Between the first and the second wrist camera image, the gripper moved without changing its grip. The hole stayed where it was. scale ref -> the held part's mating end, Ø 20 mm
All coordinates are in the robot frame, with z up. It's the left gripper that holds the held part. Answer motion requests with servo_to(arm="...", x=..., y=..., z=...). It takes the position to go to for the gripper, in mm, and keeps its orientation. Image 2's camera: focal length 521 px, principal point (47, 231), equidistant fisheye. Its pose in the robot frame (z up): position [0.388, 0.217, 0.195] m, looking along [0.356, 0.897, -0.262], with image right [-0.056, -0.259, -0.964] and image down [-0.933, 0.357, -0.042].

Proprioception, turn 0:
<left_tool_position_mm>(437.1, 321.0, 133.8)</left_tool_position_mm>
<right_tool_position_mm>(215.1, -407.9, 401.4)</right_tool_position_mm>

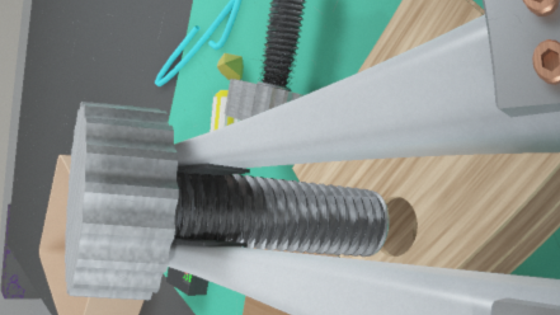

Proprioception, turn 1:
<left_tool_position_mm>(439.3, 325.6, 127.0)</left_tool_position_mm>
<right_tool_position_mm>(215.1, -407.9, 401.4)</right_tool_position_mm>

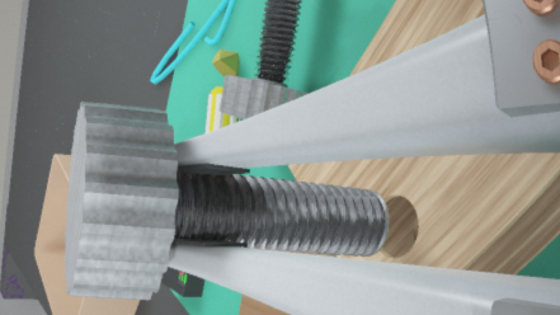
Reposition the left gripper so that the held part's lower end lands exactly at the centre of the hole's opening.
servo_to(arm="left", x=441.0, y=329.8, z=108.6)
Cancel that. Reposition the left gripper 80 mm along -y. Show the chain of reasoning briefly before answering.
Now at (439.3, 325.6, 127.0)
Move by (0.0, -80.0, 0.0)
x: 439.3 + 0.0 = 439.3
y: 325.6 - 80.0 = 245.6
z: 127.0 + 0.0 = 127.0
Answer: servo_to(arm="left", x=439.3, y=245.6, z=127.0)
